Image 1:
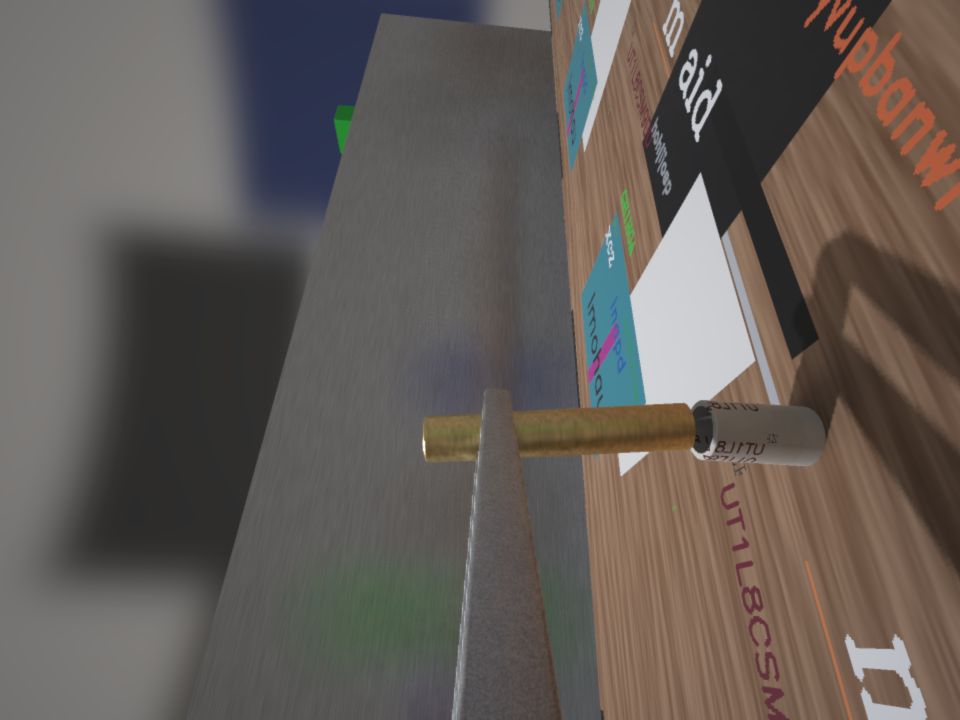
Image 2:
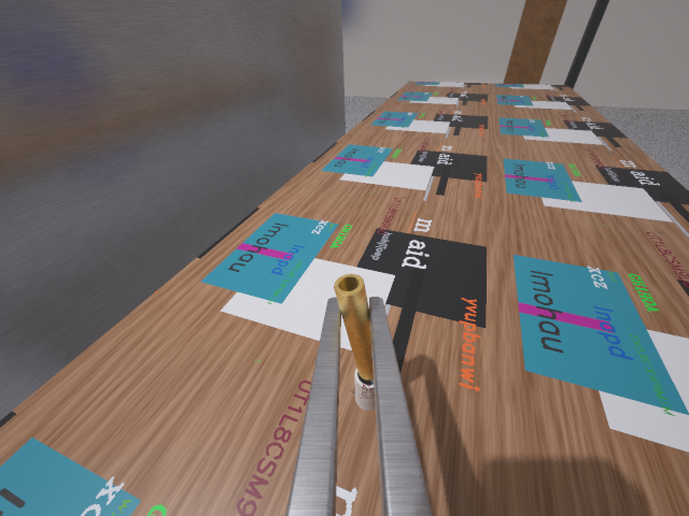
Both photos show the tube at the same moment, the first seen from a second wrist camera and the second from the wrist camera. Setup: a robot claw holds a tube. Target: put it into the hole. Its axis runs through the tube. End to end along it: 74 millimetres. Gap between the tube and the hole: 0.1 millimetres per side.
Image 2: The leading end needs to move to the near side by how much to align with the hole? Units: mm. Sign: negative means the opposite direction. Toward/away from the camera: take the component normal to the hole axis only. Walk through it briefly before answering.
Image 2: leading end at (369, 369), hole at (368, 374)
Image 1: leading end at (685, 426), hole at (700, 429)
Let g be the gap along the axis, d the offset away from image 2's camera, and s the offset to the right in image 2
s ≈ 0.1 mm
In image 2 it looks 2.7 mm out along the axis: 0.49 g + 0.87 d = 2.7
In image 1 it looks 3.9 mm out along the axis: 0.88 g + 0.29 d - 0.37 s = 3.9
Solving: g = 4.2 mm, d = 0.7 mm
=> 0.7

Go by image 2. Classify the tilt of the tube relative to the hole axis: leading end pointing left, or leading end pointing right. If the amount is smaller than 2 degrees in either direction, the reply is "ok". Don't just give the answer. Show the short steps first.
Leading end at (369, 369)
50 mm back along its center line: (356, 318)
If it were straight, that would be at (371, 315)
The difference has a component of 13.9 px left
At about 2.06 px/mm, that's 13.9 / 2.06 = 6.7 mm
Its back end leans asin(6.7 / 50) = 8° that way, so its leading end points right
=> Right

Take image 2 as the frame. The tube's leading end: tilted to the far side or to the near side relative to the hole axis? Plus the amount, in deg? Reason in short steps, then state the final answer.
Leading end at (369, 369)
50 mm back along its center line: (356, 318)
If it were straight, that would be at (371, 315)
The difference has a component of 3.1 px to the near side
At about 1.6 px/mm, that's 3.1 / 1.6 = 1.9 mm
Its back end leans asin(1.9 / 50) = 2° that way, so its leading end points to the far side
=> Far side, 2 degrees
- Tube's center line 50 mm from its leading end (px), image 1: (509, 434)
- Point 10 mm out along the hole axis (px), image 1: (665, 427)
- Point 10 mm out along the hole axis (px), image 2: (368, 365)
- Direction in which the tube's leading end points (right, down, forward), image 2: [0.17, 0.73, 0.66]
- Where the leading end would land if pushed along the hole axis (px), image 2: (368, 373)
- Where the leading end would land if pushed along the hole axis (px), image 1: (699, 427)

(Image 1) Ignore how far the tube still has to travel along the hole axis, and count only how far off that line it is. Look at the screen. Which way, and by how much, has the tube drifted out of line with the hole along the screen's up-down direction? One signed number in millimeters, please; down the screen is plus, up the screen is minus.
-0.7 mm

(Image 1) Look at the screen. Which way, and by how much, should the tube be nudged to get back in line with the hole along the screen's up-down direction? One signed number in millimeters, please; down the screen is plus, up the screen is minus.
+0.7 mm

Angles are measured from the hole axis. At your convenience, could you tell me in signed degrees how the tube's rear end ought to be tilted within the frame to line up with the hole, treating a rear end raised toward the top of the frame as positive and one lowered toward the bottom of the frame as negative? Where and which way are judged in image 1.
+7°

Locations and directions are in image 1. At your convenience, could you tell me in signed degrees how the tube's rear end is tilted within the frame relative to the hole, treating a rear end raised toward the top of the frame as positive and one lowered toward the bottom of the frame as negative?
-7°
